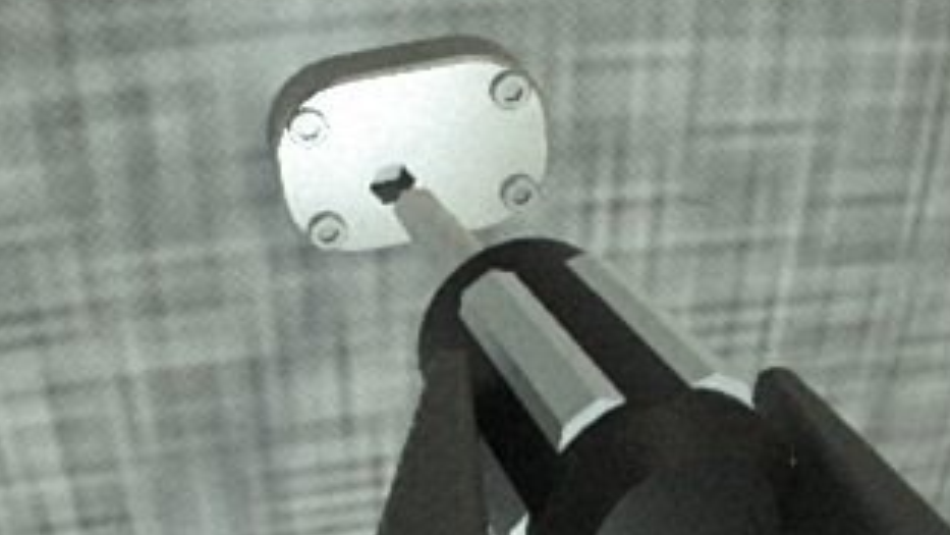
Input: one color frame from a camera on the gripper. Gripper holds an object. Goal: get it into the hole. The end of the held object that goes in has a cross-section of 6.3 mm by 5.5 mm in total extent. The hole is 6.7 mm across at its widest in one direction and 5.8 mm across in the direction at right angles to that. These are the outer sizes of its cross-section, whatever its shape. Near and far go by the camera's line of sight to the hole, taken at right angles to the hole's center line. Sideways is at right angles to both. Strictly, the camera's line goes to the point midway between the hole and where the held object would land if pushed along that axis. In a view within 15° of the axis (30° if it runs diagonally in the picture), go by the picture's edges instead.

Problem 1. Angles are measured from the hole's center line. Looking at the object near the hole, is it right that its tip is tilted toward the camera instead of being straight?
No
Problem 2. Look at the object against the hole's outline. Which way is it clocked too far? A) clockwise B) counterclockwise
A
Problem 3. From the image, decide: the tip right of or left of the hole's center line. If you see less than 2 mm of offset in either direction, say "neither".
neither
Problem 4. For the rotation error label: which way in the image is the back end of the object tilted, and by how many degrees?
Right, 5.4°
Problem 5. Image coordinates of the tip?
(414, 207)
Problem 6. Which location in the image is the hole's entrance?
(392, 184)
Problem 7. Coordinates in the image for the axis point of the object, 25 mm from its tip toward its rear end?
(467, 272)
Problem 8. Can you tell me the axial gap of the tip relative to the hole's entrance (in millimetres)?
8.1
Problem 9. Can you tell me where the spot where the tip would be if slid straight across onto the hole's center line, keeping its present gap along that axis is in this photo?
(404, 209)
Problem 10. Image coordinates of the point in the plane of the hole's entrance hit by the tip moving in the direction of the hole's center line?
(402, 182)
